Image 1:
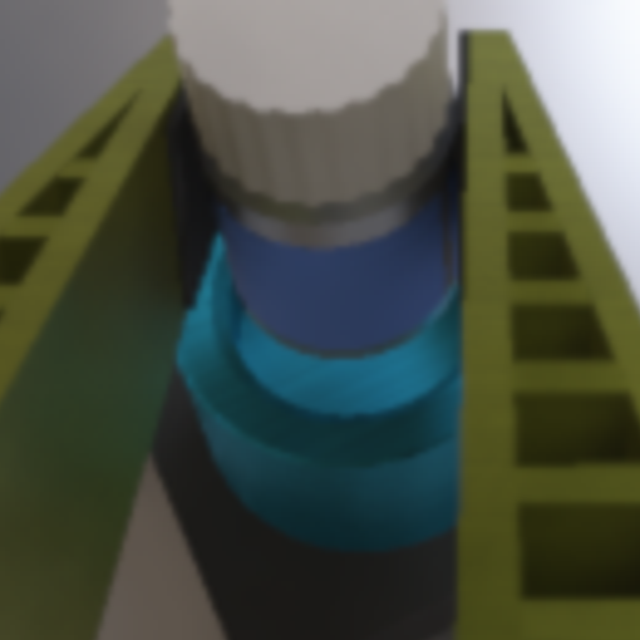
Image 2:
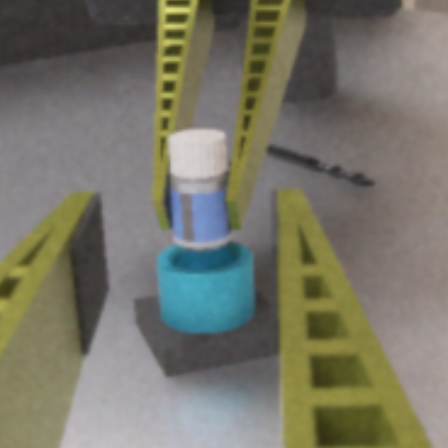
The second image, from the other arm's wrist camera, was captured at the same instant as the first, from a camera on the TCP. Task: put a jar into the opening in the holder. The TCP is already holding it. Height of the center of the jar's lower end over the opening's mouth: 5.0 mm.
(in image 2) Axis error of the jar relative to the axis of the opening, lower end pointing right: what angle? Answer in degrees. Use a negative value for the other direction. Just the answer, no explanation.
0
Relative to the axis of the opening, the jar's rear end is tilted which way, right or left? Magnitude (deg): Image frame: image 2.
0 degrees
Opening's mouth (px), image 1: (354, 288)
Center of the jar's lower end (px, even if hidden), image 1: (350, 265)
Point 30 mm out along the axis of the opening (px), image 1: (325, 108)
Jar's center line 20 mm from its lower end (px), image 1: (330, 146)
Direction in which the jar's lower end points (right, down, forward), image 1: [0.01, 0.59, 0.81]
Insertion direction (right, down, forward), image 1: [0.01, 0.59, 0.81]
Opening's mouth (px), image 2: (204, 255)
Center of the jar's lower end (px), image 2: (203, 242)
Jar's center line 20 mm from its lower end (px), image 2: (200, 189)
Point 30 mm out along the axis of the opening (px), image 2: (199, 175)
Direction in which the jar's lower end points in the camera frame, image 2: [0.03, 0.94, 0.33]
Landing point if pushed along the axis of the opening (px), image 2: (204, 255)
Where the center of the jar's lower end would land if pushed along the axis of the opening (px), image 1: (354, 290)
